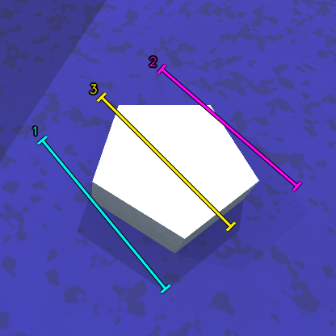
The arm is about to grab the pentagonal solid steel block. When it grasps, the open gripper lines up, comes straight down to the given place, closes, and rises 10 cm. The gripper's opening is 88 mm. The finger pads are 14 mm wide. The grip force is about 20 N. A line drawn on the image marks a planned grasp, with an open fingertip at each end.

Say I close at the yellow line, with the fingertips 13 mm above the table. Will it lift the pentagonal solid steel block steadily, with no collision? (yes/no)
yes
